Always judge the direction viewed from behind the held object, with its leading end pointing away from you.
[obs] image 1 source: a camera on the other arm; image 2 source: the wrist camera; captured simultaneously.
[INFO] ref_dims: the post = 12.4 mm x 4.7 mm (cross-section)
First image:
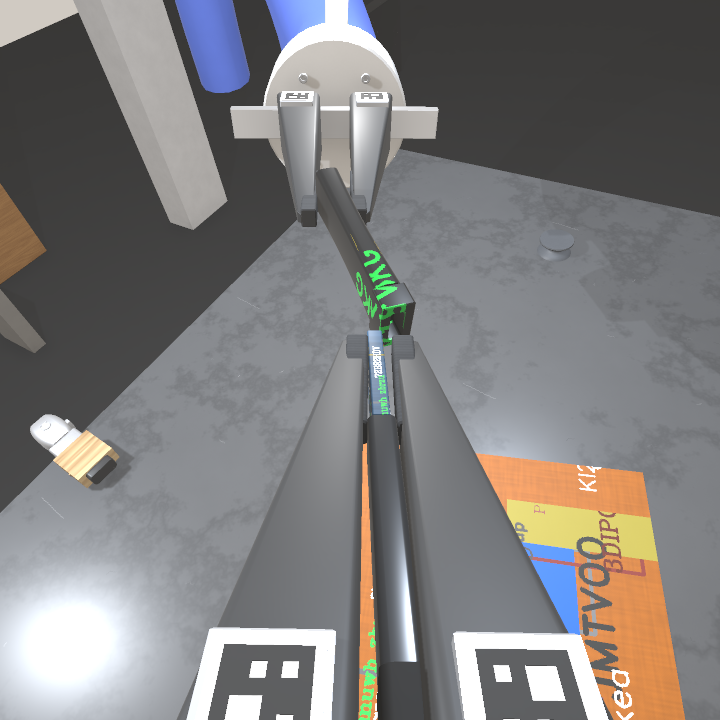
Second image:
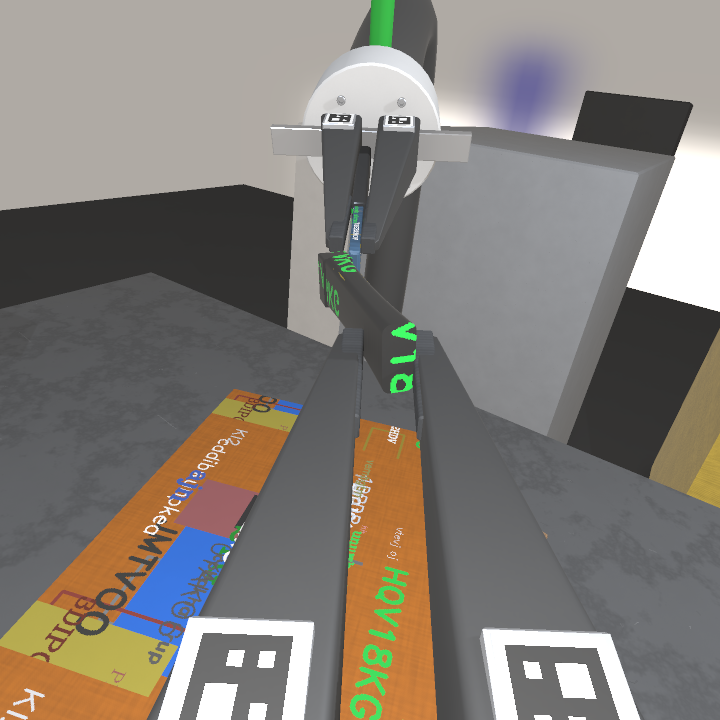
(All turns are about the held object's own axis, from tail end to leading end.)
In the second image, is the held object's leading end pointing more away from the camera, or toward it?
Away
